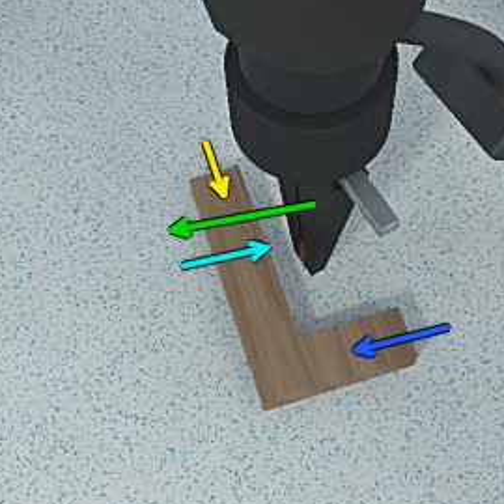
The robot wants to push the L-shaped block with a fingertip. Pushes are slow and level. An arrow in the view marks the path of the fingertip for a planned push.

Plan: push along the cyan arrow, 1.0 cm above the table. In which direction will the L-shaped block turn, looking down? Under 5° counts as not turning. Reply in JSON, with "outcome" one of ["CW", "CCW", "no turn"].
{"outcome": "CW"}
